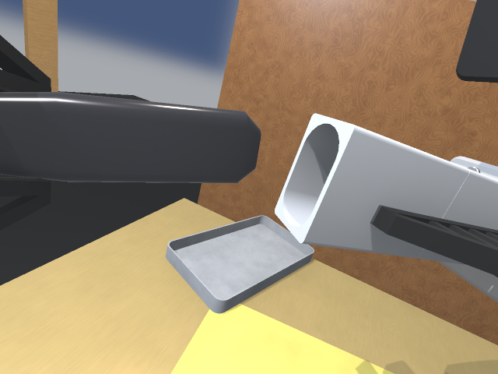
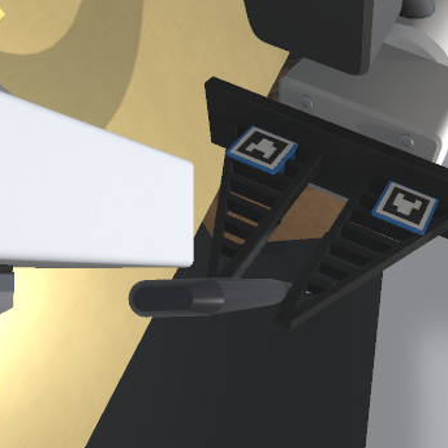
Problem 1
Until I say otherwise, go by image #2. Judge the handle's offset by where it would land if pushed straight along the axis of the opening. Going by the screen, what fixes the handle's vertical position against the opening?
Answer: Bring it higher
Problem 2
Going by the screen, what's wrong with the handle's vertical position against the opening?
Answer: It's low
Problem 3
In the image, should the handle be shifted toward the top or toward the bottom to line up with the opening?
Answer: Toward the top
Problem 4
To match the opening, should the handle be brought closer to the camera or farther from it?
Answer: Farther
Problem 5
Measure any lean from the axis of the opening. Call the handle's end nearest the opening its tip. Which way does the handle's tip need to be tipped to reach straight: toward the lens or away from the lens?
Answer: Away from the lens, by 12°.
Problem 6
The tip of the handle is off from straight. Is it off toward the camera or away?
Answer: toward
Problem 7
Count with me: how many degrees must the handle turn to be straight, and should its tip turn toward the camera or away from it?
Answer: 12 degrees, away from the camera.
